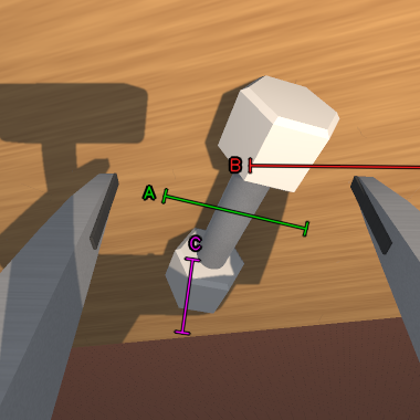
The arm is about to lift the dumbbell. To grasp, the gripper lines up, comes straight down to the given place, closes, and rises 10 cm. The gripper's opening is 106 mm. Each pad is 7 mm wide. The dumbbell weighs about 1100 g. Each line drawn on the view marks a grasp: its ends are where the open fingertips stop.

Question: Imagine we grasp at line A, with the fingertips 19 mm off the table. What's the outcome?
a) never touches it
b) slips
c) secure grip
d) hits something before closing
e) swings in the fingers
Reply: c
